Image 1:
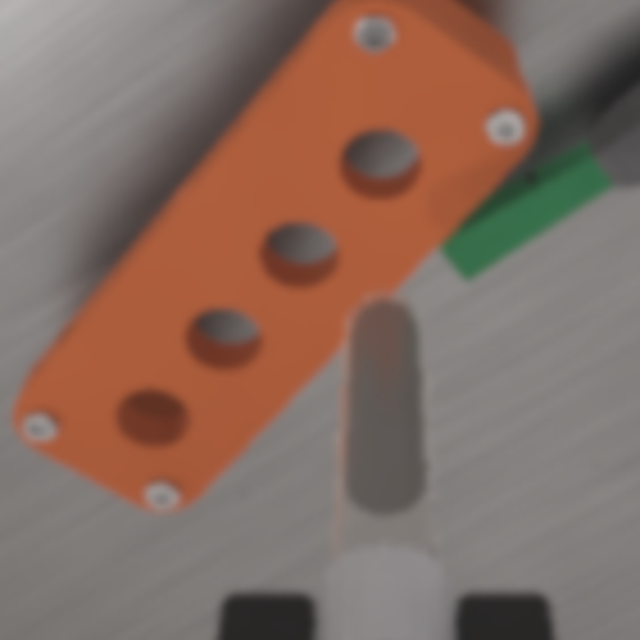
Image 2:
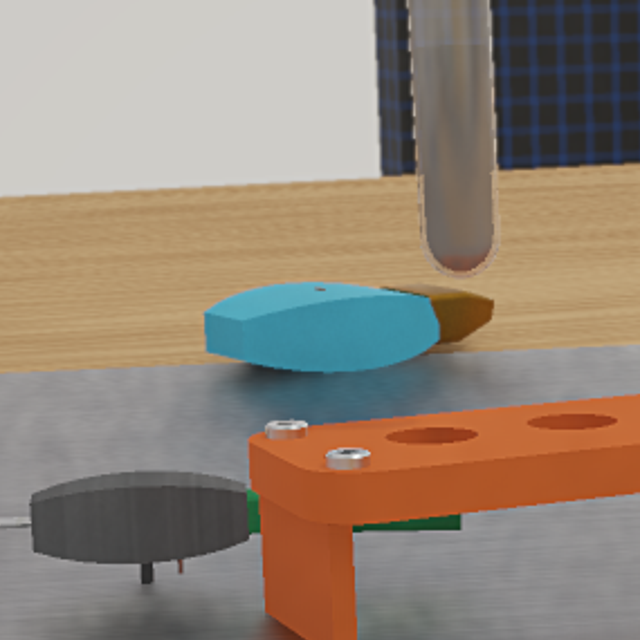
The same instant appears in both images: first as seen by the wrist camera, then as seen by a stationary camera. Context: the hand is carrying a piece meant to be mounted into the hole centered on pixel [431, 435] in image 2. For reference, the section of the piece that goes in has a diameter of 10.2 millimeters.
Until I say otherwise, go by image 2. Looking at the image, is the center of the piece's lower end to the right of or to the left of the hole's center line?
right

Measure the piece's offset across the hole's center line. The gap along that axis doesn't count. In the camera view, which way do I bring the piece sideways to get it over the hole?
To the left

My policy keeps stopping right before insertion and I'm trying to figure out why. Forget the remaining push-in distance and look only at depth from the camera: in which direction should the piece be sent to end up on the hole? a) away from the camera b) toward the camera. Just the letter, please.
b
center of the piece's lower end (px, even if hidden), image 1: [384, 308]
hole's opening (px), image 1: [380, 165]
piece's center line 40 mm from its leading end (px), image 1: [385, 573]
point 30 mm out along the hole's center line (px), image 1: [379, 300]
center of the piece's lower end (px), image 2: [461, 277]
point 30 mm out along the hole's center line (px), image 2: [423, 197]
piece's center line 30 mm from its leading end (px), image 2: [450, 38]
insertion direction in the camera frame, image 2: [0.02, 0.97, 0.24]
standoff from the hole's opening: 18.9 mm
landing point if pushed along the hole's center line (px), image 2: [466, 422]
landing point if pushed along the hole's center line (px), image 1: [384, 224]
